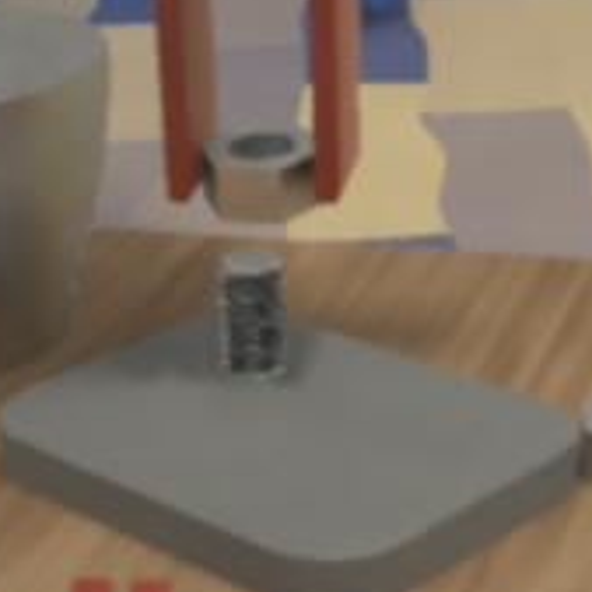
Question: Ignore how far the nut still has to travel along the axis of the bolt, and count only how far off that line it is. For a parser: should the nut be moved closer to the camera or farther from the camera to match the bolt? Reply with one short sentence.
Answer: It should be moved farther from the camera.
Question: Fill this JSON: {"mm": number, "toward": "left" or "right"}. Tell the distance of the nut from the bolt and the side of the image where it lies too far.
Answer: {"mm": 2.6, "toward": "right"}
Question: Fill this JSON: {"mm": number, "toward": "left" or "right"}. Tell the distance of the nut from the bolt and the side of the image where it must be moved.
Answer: {"mm": 2.6, "toward": "left"}
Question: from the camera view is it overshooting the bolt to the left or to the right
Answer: to the right
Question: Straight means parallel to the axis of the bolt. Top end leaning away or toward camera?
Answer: toward
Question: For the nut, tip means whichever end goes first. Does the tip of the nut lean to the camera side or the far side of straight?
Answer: It leans to the far side, by 5°.
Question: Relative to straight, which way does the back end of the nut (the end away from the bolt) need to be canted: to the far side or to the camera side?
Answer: Far side
